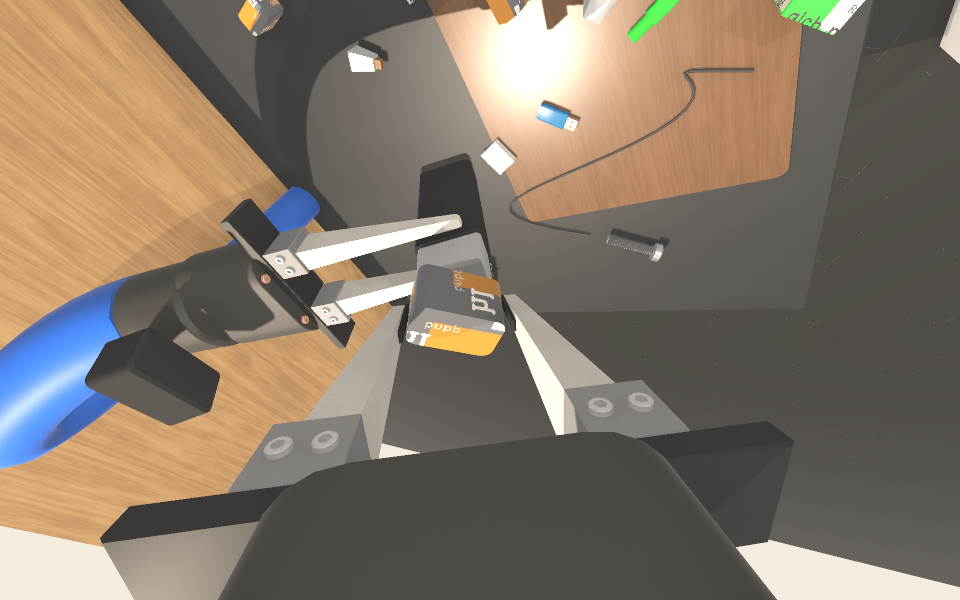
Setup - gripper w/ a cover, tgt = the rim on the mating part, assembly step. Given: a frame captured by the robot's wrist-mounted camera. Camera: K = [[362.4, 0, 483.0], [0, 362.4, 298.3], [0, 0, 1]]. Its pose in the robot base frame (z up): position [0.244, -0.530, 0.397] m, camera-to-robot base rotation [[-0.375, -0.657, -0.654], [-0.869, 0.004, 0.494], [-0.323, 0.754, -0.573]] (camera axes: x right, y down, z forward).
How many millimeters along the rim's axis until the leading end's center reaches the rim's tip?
8.4 mm

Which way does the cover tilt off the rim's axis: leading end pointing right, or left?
right

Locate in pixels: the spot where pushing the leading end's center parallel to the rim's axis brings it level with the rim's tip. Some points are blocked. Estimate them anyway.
(454, 278)

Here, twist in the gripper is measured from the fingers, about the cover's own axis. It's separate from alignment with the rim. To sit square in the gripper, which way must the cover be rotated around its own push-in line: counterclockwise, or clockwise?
It must be rotated counterclockwise, by 21 degrees.

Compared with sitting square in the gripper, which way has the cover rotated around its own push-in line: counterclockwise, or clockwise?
It has rotated clockwise, by 21 degrees.

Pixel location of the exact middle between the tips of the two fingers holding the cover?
(455, 304)

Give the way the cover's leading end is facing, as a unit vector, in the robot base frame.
[0.02, 0.39, -0.92]

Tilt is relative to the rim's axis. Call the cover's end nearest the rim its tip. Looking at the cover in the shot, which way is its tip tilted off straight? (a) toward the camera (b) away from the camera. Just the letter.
a

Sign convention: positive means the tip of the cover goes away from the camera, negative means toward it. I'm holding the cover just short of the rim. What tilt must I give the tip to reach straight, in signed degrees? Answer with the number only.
2

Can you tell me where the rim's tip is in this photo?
(455, 278)

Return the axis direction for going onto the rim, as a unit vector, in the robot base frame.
[0.00, 0.44, -0.90]

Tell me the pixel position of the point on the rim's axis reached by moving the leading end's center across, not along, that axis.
(455, 290)

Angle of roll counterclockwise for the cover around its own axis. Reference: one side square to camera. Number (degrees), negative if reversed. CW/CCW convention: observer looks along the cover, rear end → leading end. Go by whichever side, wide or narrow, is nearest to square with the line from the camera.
-17

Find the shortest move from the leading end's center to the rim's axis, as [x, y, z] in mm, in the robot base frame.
[-0.4, 0.1, 0.0]

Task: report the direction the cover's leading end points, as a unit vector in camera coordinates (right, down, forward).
[-0.05, -0.70, 0.71]

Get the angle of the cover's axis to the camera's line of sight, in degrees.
43

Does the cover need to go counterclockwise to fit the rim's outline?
Yes

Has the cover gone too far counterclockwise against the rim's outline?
No

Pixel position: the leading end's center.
(455, 289)

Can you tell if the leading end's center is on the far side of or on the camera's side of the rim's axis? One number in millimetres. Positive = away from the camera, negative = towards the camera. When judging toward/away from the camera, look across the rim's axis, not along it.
-0.4

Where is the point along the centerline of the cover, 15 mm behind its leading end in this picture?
(455, 313)
